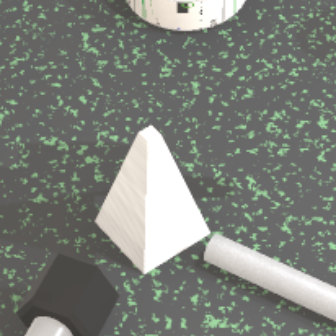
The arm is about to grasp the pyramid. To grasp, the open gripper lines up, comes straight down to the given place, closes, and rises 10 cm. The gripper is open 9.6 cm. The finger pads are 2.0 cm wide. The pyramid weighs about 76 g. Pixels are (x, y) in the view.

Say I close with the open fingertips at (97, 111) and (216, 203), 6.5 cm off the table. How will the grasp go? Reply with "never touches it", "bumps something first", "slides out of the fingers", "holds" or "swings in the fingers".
holds
